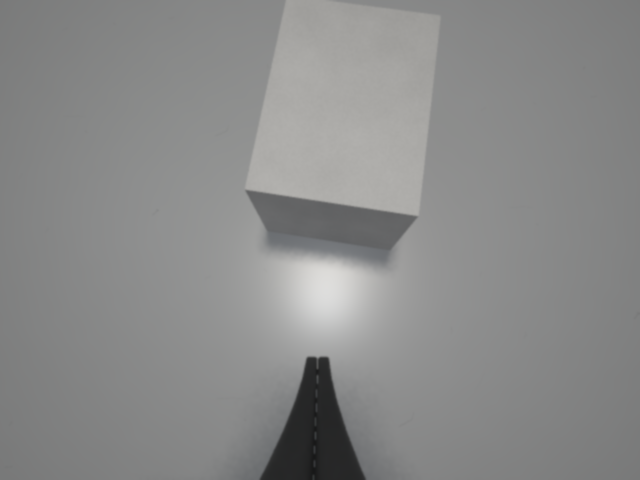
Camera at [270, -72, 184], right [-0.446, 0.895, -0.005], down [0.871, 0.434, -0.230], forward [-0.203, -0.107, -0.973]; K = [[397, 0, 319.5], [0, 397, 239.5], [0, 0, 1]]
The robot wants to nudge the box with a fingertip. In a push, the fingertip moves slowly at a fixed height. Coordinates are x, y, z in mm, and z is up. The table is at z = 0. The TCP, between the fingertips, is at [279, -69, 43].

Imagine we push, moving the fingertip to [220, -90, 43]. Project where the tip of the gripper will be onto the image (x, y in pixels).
[337, 191]

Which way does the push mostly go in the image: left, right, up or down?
up

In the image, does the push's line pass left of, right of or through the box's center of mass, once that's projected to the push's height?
Through it

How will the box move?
It slides along with almost no turn.

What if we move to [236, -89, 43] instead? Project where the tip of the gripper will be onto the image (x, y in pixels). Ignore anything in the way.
[321, 228]

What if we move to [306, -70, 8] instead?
[286, 417]
